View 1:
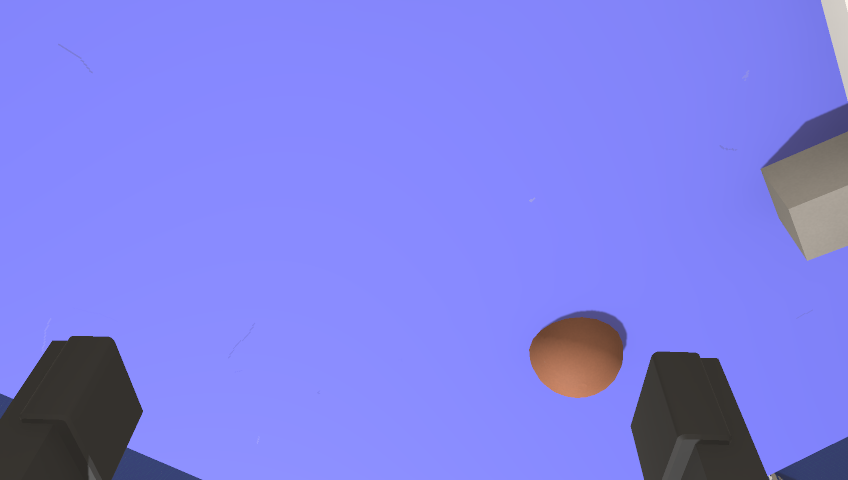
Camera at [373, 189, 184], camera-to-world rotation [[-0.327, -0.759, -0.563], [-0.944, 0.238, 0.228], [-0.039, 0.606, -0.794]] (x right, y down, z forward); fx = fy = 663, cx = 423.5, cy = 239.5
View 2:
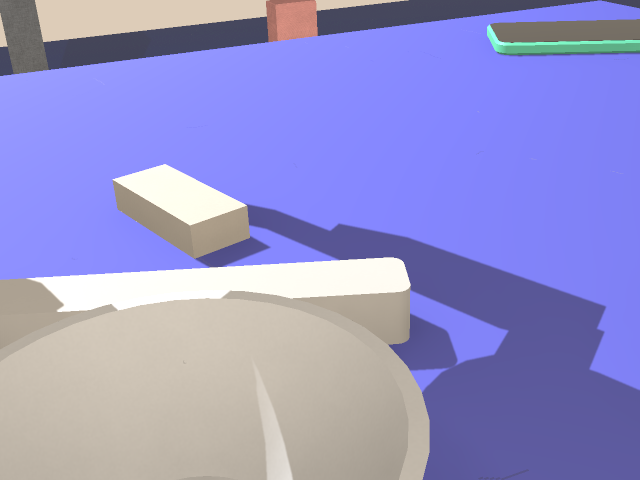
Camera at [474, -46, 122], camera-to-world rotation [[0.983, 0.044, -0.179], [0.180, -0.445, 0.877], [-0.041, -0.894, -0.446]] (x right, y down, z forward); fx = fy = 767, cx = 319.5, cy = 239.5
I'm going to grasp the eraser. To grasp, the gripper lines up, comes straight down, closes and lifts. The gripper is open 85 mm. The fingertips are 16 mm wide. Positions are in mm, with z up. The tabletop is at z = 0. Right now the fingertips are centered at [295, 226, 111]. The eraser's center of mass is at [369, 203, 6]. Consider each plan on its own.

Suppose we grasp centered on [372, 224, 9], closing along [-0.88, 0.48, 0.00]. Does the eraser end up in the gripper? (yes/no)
no

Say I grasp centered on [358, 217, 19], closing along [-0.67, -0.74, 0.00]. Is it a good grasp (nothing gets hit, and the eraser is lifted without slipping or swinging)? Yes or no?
No

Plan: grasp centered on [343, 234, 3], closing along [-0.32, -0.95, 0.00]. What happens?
It slips out as the fingers close.

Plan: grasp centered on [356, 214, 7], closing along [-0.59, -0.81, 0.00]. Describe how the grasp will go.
It's held firmly, and lifts cleanly.

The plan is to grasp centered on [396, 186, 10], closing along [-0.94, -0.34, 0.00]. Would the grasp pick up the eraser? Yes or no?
No
